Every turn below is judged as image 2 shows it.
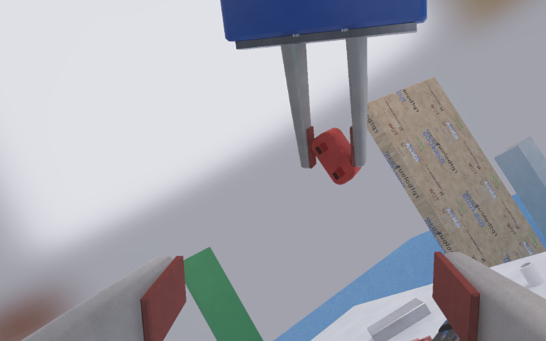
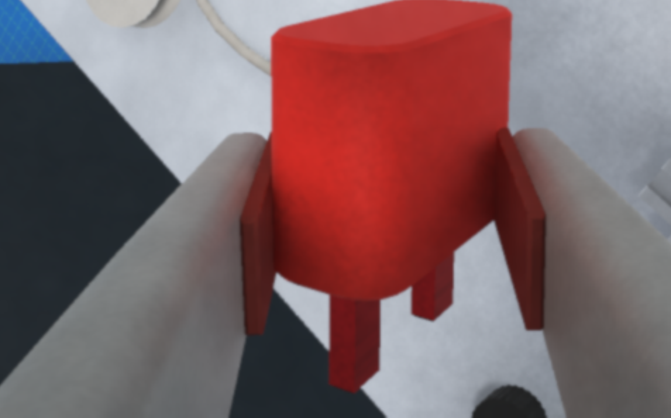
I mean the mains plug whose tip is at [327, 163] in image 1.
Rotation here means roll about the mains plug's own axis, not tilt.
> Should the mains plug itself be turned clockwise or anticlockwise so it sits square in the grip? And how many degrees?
31 degrees anticlockwise
